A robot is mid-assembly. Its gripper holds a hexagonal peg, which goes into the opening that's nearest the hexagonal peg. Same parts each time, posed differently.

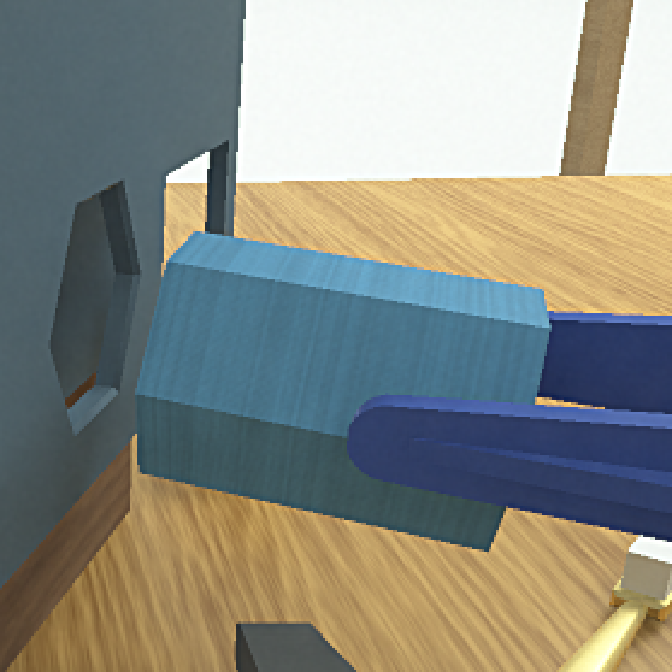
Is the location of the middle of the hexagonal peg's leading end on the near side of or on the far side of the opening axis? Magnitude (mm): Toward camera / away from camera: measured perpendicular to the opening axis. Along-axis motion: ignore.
1.8 mm to the far side
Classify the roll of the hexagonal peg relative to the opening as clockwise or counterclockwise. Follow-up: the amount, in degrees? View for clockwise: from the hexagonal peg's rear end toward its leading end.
0.0°
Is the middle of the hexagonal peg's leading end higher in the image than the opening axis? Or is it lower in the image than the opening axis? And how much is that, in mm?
5.8 mm lower
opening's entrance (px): (99, 306)
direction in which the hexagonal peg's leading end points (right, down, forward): [-0.94, -0.21, 0.27]

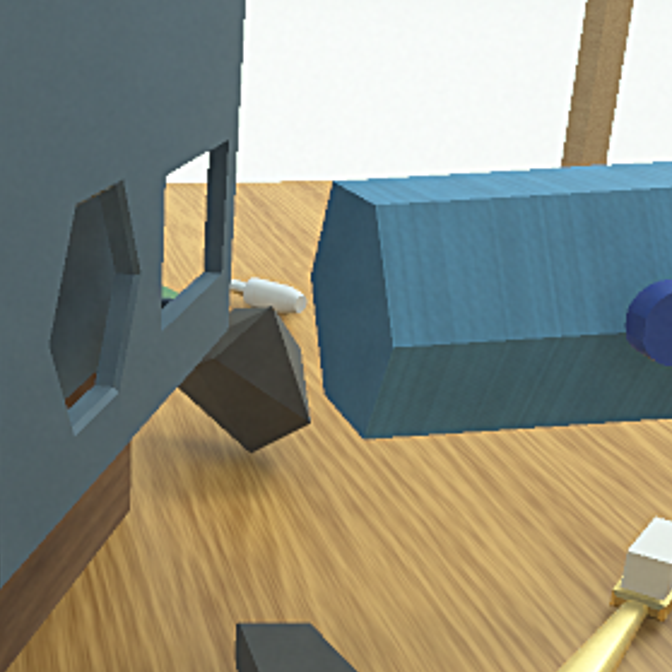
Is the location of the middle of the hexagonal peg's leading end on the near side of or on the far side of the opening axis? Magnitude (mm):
1.6 mm to the far side
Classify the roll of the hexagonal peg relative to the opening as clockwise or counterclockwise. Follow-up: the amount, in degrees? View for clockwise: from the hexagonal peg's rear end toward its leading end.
0.8° clockwise
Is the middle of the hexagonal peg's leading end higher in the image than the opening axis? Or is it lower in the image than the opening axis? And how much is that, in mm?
3.8 mm higher
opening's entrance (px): (99, 306)
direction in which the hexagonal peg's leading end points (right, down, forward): [-1.00, 0.07, -0.04]

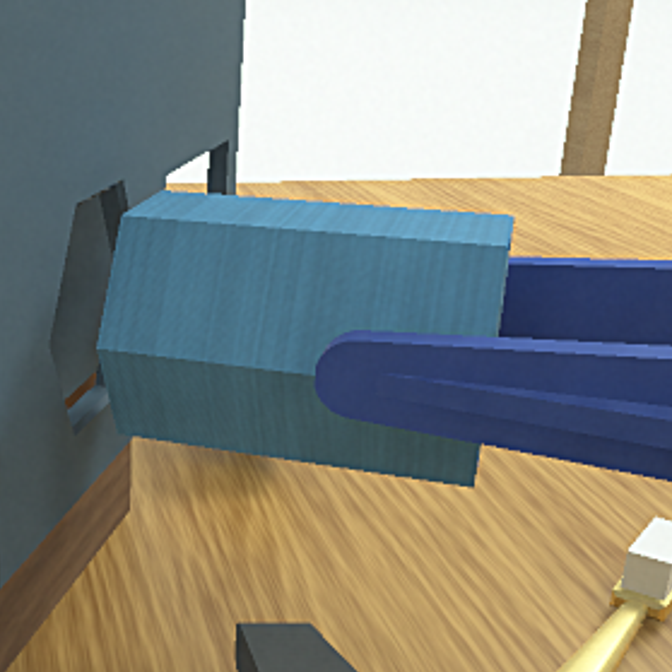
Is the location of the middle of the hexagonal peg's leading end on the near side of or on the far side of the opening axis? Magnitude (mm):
0.0 mm
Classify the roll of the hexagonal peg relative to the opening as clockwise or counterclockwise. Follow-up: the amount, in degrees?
0.0°
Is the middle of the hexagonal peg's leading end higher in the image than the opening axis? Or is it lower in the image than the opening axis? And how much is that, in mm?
0.0 mm
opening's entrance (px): (99, 306)
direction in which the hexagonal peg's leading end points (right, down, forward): [-0.92, -0.14, 0.36]

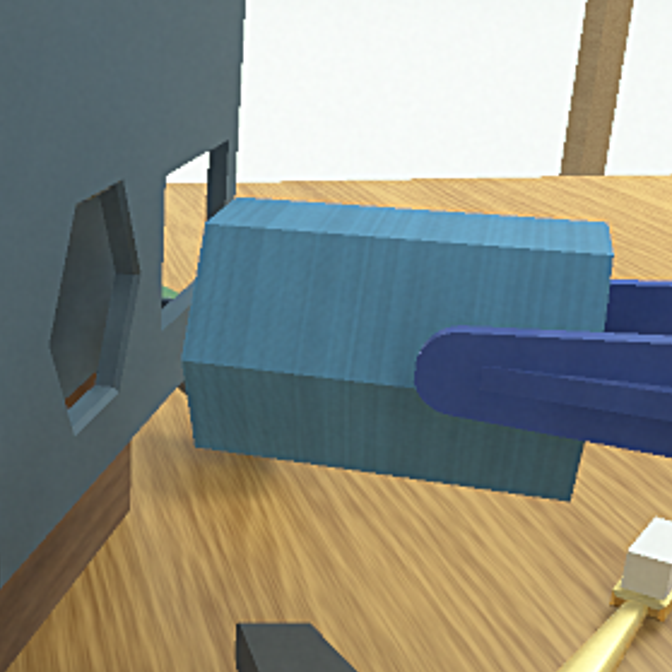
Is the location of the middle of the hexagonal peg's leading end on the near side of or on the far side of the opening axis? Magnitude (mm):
0.1 mm to the near side
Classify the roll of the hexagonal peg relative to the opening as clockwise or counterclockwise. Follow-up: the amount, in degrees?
0.0°
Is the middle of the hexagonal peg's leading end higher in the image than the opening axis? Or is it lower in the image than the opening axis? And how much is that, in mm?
0.2 mm lower
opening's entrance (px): (99, 306)
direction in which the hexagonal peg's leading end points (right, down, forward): [-0.93, -0.13, 0.35]

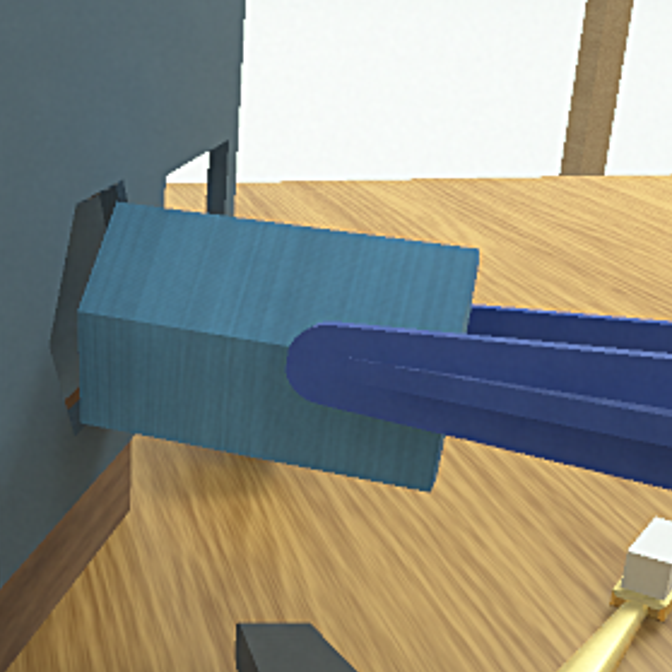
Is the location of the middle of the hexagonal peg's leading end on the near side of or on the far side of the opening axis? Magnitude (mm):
3.6 mm to the far side
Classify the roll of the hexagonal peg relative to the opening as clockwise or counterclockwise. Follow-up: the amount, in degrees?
17.8° clockwise
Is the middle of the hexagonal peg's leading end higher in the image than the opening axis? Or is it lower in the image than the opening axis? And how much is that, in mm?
1.1 mm lower
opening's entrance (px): (99, 306)
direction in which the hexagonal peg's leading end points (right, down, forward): [-0.92, -0.18, 0.34]

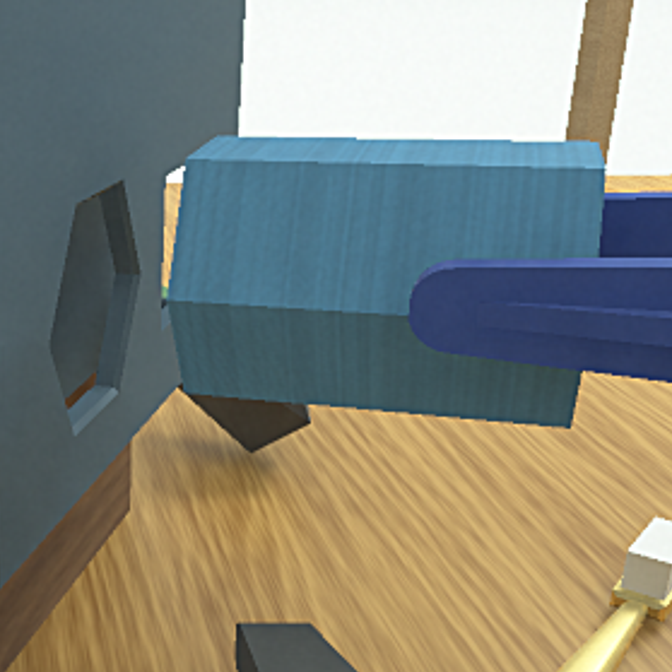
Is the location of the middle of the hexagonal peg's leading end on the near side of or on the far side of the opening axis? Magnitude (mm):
4.8 mm to the near side
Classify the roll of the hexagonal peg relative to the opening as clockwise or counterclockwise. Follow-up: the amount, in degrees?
0.9° counterclockwise
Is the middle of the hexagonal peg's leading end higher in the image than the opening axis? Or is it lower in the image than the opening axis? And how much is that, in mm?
8.3 mm higher
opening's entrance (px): (99, 306)
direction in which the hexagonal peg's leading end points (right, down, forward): [-0.93, -0.10, 0.34]

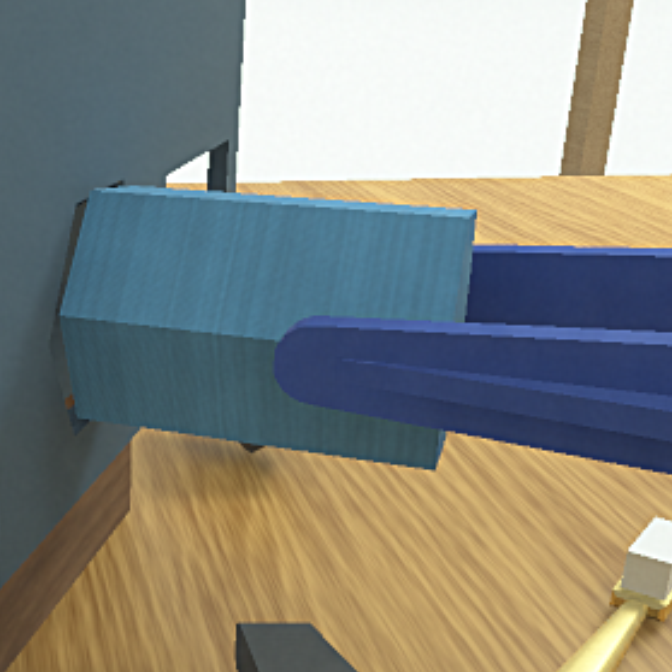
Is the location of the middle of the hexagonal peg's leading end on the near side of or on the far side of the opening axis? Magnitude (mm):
2.3 mm to the near side
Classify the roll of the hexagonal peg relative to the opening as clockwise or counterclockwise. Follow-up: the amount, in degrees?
8.4° clockwise
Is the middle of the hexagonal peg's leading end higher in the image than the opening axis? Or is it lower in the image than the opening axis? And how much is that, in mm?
1.3 mm higher
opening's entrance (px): (99, 306)
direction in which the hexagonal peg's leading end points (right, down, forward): [-0.92, -0.14, 0.36]

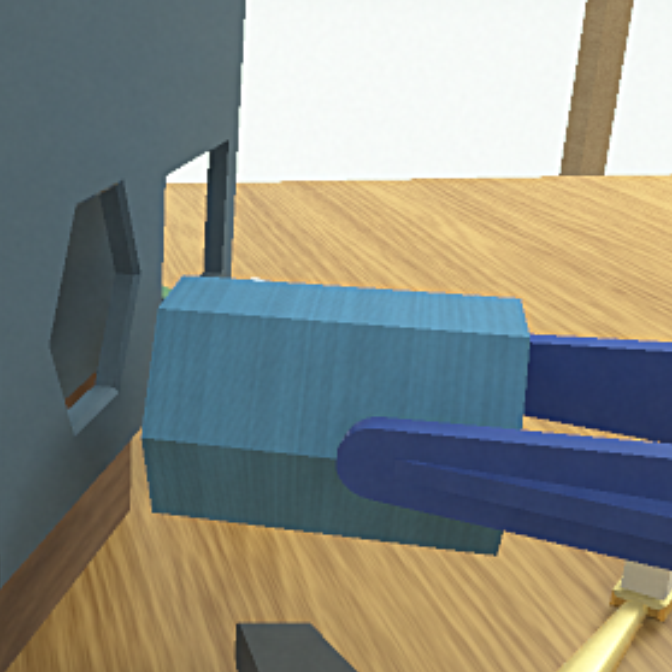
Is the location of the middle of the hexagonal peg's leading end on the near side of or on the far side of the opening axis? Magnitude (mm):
9.0 mm to the far side
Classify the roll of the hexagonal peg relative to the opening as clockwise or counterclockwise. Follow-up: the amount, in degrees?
0.0°
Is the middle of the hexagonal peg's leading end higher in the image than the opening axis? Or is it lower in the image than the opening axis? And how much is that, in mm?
12.6 mm lower
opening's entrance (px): (99, 306)
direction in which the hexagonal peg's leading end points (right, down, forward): [-0.95, -0.10, 0.28]
